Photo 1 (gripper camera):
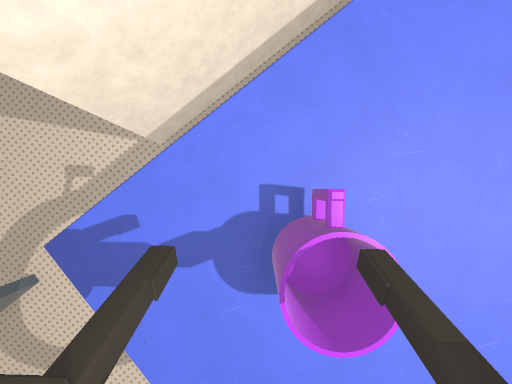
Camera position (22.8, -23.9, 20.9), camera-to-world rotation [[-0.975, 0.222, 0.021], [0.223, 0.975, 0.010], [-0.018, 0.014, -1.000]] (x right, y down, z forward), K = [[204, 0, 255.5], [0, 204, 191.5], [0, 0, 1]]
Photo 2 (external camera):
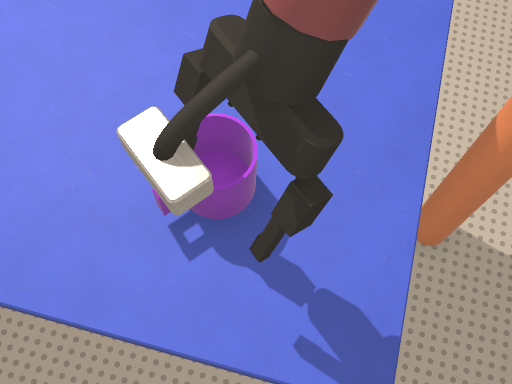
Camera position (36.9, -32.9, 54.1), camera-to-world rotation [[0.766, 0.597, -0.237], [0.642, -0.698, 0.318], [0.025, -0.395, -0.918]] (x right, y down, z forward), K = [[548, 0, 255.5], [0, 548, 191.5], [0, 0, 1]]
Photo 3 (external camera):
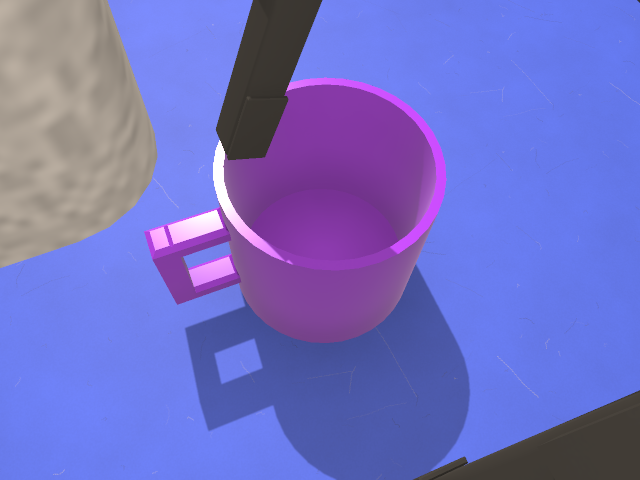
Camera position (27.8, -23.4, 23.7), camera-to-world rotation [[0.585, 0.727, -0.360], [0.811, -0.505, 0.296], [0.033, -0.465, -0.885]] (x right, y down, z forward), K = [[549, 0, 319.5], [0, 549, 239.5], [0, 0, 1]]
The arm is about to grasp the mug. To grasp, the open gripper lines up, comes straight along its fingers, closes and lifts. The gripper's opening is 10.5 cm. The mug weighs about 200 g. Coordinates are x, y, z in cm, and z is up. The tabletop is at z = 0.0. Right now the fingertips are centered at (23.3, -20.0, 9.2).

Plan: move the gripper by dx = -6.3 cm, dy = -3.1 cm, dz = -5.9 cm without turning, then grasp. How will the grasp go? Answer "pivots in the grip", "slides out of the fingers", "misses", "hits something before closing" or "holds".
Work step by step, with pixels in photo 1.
Open fingertips: (266, 182) and (388, 183)
Their height above the table: 3.2 cm
Way in: clear.
The fingers overlap it by 3.7 cm from their tips.
Width at the pads: 1.1 cm
Once gripped, the pads press on it head-on.
Weight: about 200 g
Center of mass: (321, 261)
The pads can hold that.
Answer: holds

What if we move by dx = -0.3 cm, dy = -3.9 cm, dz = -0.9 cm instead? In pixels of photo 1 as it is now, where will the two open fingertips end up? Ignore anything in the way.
(173, 189) and (341, 191)

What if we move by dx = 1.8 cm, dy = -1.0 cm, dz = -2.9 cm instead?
(165, 234) and (310, 236)

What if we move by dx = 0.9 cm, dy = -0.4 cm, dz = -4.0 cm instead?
(185, 236) and (320, 238)

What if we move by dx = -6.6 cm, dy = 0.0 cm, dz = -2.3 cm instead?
(282, 223) and (437, 225)
